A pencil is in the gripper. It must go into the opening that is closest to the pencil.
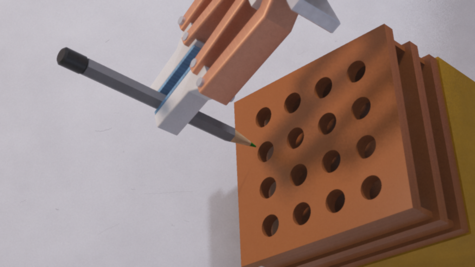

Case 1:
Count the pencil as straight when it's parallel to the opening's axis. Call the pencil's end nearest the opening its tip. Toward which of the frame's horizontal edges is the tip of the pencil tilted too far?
Toward the bottom edge

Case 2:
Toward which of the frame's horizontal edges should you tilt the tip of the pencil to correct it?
Toward the top edge

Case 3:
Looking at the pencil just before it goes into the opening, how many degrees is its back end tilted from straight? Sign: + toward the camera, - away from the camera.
-3°

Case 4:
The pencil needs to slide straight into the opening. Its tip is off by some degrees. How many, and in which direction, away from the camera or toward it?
3 degrees, toward the camera.

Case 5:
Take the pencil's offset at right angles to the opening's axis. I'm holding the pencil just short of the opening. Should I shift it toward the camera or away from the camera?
I should shift it toward the camera.
